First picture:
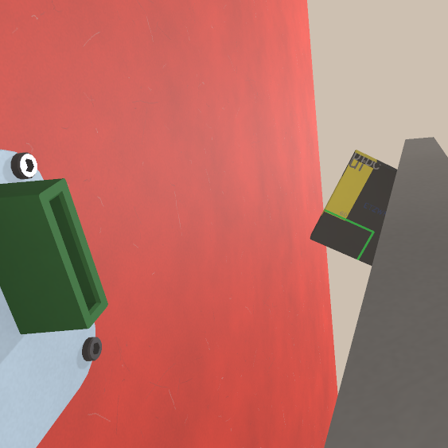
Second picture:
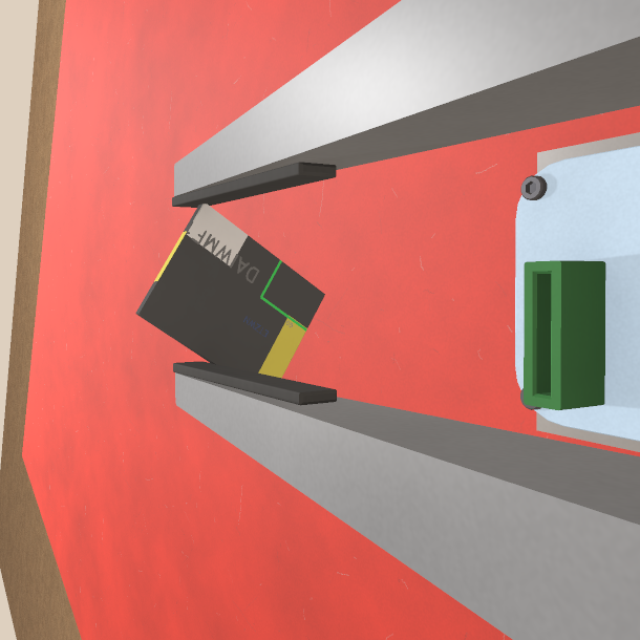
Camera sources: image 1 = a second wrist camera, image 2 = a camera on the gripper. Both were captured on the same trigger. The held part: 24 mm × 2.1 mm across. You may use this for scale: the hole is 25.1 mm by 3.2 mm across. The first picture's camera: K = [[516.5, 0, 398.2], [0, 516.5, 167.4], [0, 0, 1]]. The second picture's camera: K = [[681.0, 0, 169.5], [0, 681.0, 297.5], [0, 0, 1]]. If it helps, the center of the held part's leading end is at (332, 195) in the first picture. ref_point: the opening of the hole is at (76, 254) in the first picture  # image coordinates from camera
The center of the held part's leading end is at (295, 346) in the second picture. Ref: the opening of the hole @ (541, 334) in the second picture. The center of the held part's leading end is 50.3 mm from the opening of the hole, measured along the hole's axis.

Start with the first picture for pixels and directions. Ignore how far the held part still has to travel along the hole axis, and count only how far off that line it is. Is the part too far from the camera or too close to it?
Too far from the camera, by 13 mm.
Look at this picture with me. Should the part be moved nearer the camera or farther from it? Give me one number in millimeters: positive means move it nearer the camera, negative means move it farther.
+13 mm
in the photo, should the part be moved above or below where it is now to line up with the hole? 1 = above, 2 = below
2
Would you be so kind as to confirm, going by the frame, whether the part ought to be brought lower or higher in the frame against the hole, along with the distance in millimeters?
Lower, 8 mm
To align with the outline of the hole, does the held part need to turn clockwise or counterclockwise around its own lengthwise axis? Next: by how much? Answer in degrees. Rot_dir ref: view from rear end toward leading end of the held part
0 degrees
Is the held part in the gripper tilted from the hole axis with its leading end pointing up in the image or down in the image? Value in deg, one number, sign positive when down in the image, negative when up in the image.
-29
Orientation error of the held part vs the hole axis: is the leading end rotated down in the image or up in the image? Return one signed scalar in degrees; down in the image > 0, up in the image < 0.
-29
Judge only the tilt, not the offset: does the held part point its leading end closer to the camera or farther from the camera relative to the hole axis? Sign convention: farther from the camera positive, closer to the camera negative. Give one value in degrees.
-16
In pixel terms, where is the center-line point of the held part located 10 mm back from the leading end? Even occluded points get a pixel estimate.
(371, 213)
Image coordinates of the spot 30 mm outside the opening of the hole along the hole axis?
(224, 242)
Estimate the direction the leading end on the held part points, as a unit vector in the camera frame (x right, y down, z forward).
[-0.88, -0.43, -0.20]
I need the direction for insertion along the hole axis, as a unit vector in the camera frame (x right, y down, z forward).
[-1.00, 0.09, 0.01]
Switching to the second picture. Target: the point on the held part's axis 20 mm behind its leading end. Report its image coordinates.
(219, 292)
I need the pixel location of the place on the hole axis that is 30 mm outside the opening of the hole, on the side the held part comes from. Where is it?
(433, 340)
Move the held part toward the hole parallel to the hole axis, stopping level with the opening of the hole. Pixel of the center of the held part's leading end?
(480, 336)
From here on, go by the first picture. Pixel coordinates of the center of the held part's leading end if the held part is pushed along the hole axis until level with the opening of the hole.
(112, 214)
